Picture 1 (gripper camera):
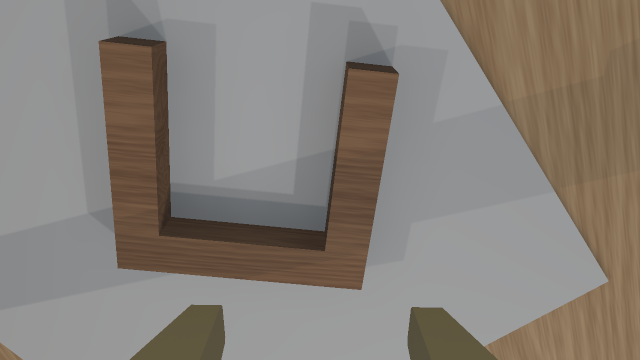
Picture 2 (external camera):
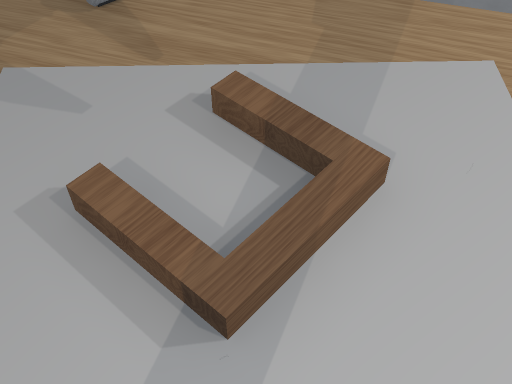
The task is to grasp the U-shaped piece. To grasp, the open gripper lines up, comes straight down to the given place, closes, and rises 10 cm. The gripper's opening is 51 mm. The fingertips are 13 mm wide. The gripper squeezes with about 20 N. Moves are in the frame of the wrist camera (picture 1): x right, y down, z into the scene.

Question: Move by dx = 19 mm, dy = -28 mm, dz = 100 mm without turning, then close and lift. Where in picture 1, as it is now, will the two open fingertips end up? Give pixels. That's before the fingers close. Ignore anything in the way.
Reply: [305, 201] and [408, 203]

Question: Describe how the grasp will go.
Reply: The fingers miss it, and close on air.

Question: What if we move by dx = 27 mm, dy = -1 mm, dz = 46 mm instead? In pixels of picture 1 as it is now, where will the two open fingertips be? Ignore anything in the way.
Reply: [322, 281] and [457, 282]
